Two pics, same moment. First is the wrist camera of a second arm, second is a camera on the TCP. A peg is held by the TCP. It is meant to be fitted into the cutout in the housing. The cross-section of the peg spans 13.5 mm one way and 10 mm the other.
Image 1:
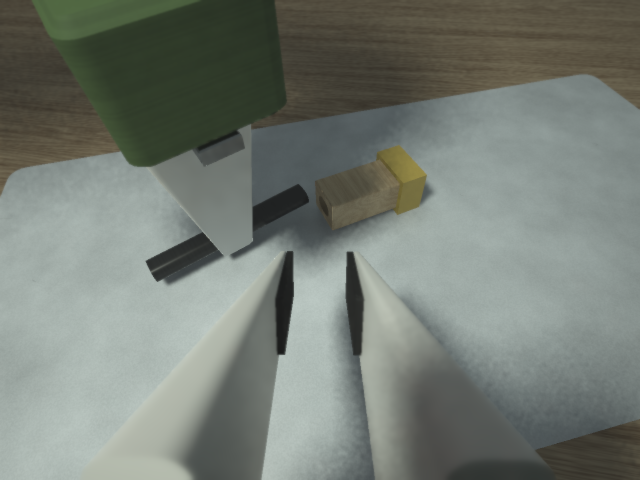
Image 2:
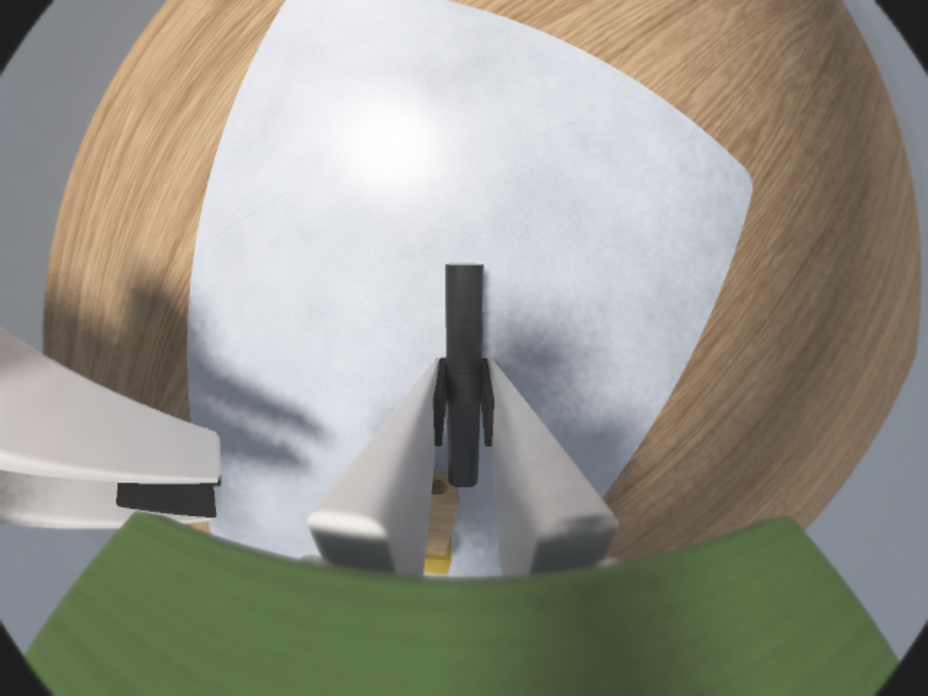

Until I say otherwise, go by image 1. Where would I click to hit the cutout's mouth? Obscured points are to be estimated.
(323, 205)

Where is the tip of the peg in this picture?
(302, 193)

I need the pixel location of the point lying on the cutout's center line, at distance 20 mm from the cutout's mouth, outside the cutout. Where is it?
(291, 216)

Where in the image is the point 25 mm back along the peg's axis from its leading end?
(266, 212)

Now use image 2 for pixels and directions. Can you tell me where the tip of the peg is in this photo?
(463, 480)

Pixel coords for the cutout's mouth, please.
(432, 486)

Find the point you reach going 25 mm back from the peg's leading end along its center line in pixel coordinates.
(463, 434)

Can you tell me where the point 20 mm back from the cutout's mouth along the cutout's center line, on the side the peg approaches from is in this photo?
(438, 453)

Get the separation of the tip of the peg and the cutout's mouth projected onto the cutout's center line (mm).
7.6 mm

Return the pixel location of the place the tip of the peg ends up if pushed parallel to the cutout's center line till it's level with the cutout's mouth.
(460, 491)

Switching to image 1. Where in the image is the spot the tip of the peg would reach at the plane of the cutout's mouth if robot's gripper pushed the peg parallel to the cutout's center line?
(314, 189)

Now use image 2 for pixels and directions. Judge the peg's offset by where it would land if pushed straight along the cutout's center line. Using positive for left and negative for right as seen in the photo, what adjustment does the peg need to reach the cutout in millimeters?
+13.1 mm

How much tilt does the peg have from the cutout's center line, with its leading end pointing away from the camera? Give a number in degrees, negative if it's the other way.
-1
